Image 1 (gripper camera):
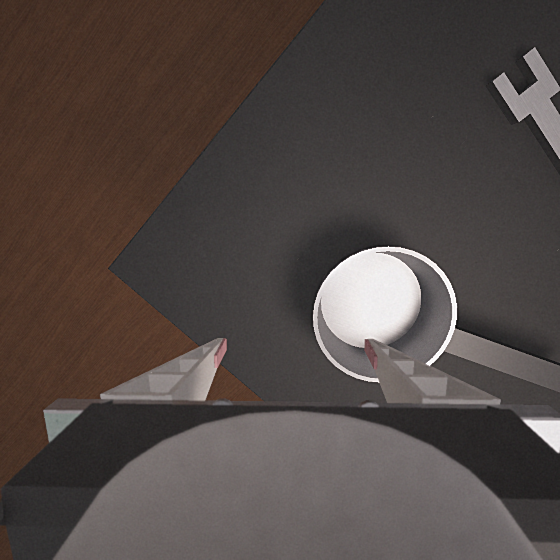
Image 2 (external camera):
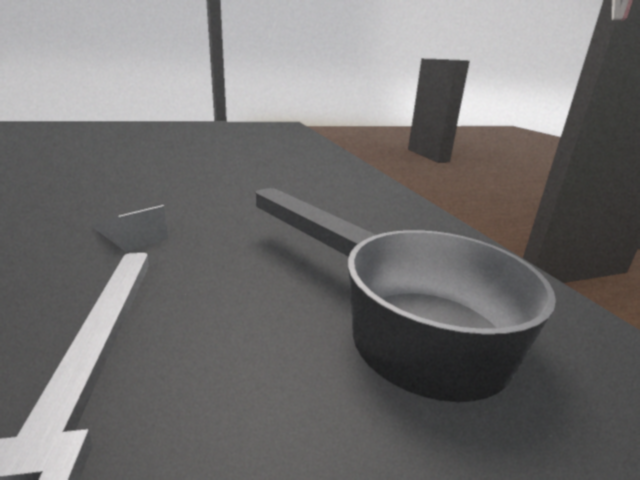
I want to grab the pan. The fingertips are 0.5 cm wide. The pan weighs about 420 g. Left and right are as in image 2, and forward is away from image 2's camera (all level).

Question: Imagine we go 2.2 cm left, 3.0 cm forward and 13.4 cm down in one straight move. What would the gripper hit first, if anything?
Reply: Nothing
